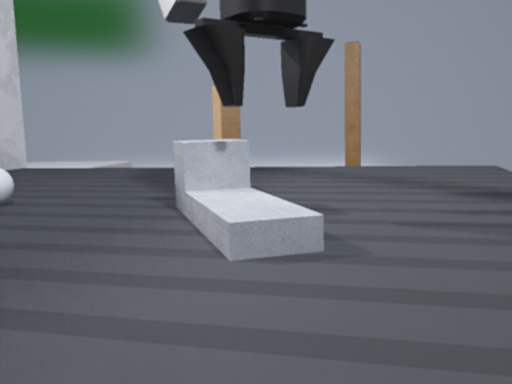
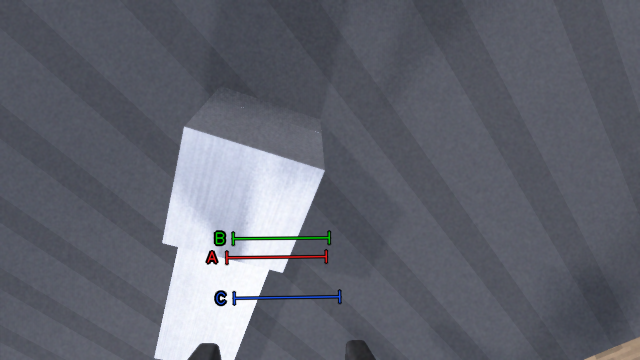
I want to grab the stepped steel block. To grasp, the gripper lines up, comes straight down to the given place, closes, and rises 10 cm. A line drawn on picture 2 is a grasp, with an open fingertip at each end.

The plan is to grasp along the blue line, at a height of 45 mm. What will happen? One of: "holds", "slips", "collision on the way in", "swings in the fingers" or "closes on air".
closes on air
